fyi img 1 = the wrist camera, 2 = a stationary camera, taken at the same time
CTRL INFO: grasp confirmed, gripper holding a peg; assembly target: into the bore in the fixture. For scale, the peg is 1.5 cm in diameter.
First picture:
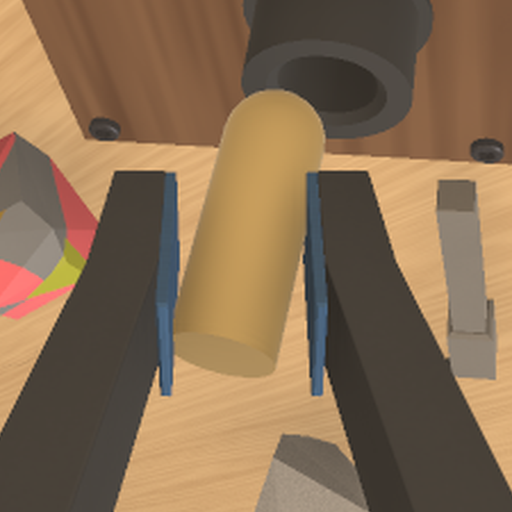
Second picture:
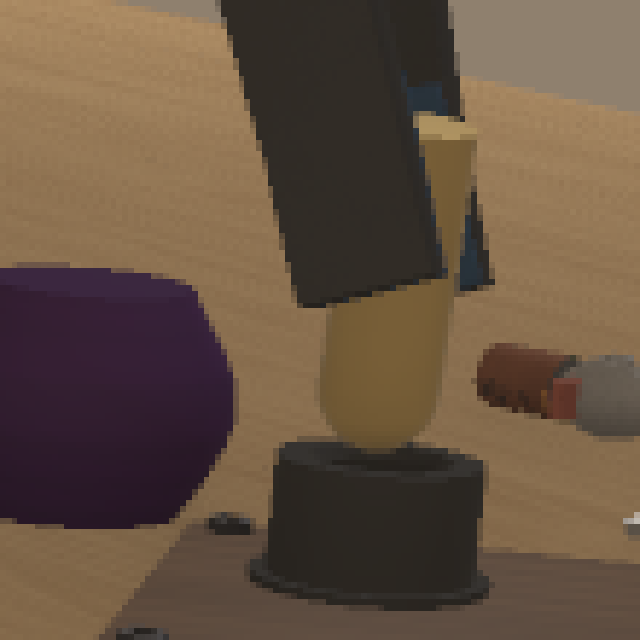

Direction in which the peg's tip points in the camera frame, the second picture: [-0.15, 0.99, 0.08]
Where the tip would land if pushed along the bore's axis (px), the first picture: (286, 86)
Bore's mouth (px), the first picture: (326, 92)
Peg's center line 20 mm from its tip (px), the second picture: (393, 288)
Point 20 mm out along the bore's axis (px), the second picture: (399, 297)
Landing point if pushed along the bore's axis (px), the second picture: (368, 465)
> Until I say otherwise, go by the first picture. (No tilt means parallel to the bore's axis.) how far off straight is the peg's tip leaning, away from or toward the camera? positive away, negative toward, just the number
-3°
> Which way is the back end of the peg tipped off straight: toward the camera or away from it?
The back end is tipped away from the camera.
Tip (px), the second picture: (370, 447)
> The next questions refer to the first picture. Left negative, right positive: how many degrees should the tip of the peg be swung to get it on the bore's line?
-4°
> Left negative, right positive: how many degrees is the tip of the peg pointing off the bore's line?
4°
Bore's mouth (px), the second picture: (382, 458)
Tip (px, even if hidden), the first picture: (284, 98)
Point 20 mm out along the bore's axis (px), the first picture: (309, 208)
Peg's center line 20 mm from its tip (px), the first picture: (254, 217)
